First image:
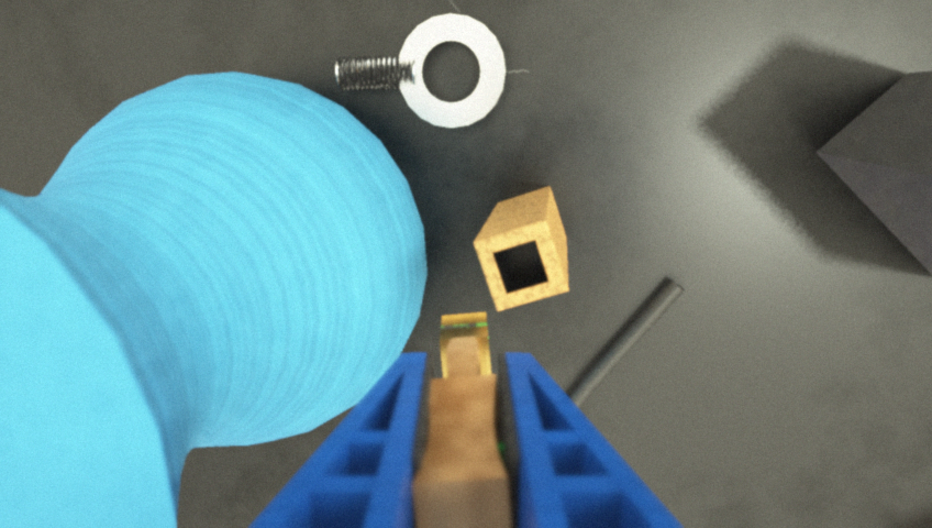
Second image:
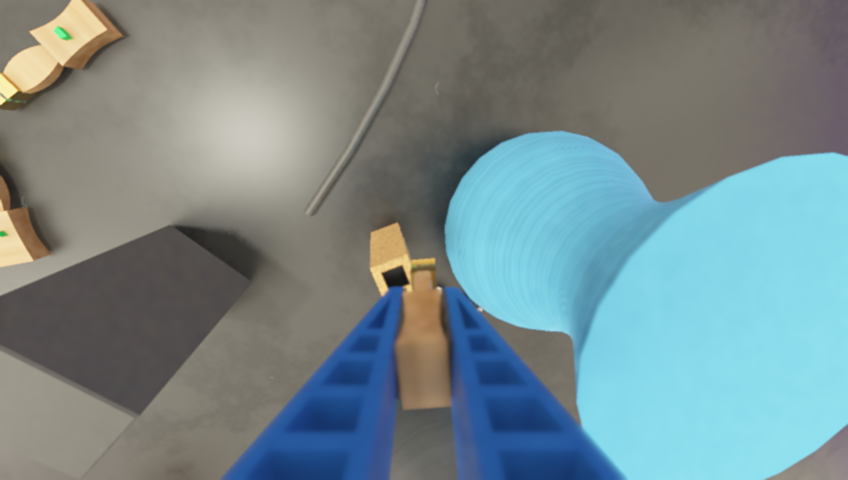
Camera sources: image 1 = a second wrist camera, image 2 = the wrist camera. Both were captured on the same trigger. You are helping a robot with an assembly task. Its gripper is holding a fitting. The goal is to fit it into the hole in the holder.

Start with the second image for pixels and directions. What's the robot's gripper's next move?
Swing the fitting's tail end 8 degrees right and 3 degrees to the far side, pivoting on its tip. Roll it 14 degrees counterclockwise, as seen from its tail end. Move the fitting 9.8 mm left and 6.1 mm to the far side. Then slide it straight in.

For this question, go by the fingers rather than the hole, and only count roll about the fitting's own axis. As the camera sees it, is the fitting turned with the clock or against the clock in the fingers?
against

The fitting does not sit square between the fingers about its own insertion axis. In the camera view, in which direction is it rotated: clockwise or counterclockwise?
Counterclockwise
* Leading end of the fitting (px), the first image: (465, 333)
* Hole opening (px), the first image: (520, 267)
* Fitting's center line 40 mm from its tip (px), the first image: (465, 472)
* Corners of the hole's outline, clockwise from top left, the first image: (492, 252), (535, 239), (549, 281), (506, 294)
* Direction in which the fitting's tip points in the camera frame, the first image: [0.00, -0.26, 0.96]
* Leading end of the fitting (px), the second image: (424, 270)
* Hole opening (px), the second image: (395, 278)
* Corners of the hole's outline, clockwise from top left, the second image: (380, 272), (402, 264), (410, 284), (389, 292)
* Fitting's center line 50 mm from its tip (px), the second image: (424, 372)
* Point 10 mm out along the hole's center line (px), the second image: (397, 290)
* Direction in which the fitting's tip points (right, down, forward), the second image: [0.00, -0.26, 0.96]
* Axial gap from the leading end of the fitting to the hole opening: 13.8 mm
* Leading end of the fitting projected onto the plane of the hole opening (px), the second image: (418, 255)
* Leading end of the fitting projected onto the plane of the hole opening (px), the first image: (476, 307)

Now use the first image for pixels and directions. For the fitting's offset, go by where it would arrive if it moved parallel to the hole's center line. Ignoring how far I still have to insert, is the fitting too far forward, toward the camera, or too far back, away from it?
It's too far back.

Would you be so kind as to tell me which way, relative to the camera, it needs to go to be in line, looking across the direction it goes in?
Toward the camera
